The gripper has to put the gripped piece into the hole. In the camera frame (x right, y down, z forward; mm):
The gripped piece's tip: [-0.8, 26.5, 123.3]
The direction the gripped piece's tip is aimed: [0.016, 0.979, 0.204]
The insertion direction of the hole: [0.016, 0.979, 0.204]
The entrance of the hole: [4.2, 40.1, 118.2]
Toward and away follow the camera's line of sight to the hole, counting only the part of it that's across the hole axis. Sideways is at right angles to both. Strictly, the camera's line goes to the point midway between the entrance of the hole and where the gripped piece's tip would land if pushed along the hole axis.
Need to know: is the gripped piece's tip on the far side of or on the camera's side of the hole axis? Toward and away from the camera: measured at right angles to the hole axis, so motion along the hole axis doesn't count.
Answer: far side
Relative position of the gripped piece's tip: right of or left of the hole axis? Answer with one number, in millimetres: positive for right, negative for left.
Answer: -4.9
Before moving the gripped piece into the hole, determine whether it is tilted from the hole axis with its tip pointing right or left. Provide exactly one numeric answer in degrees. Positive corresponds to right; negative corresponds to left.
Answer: 0
